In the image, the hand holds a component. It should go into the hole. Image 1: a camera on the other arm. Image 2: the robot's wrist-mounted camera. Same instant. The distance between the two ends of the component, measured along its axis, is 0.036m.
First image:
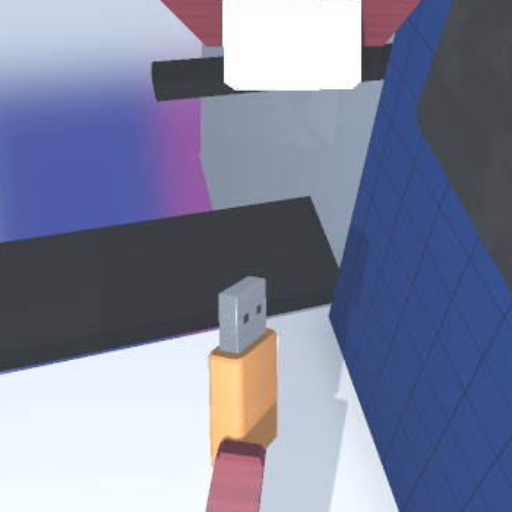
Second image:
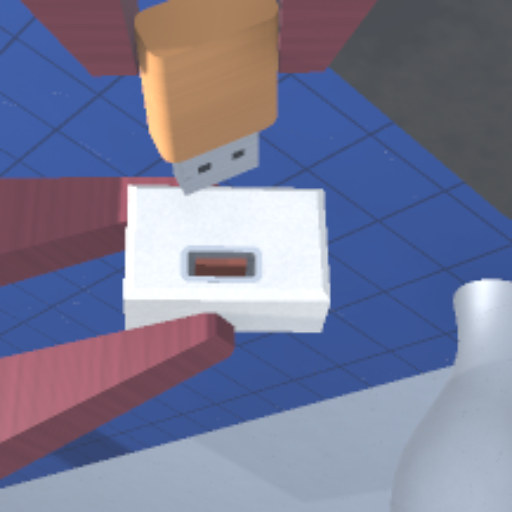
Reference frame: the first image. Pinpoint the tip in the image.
(242, 285)
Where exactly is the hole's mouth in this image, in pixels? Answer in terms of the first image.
(268, 79)
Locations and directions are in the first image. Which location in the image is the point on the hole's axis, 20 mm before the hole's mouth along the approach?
(270, 175)
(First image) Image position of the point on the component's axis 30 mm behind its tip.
(245, 423)
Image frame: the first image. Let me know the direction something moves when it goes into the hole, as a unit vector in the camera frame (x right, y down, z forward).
[-0.01, -0.99, -0.15]
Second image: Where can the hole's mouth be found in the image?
(221, 264)
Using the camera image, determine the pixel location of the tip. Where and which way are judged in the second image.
(216, 170)
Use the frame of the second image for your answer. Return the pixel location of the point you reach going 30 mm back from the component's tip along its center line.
(208, 43)
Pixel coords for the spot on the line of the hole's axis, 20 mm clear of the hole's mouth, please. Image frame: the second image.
(227, 210)
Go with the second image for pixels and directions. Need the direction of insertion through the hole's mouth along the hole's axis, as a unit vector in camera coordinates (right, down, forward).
[-0.09, 0.53, 0.84]
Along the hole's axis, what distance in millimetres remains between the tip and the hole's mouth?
43 mm
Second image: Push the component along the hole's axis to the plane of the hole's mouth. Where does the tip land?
(206, 293)
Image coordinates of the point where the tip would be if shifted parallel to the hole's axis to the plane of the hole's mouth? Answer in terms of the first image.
(237, 81)
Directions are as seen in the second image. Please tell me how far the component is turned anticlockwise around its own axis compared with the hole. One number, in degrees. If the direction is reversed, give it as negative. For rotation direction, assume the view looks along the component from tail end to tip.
25
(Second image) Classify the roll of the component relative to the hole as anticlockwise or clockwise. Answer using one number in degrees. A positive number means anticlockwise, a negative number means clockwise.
25
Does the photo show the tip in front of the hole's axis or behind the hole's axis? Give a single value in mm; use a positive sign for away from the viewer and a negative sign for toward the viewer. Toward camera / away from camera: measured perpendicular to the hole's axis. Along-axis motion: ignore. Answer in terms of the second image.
-6
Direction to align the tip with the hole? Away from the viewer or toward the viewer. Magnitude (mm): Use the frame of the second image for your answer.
Away, 6 mm
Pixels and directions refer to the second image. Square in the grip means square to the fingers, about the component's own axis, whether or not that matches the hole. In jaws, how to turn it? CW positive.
+25°
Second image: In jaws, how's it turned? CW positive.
-25°
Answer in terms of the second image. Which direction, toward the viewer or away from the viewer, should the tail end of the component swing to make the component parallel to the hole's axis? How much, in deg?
0°
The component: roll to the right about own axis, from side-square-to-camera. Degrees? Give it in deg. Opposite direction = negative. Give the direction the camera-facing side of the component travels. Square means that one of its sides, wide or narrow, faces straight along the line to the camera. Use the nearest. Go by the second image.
22
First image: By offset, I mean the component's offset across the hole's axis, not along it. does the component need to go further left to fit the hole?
no
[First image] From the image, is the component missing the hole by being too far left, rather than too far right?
Yes
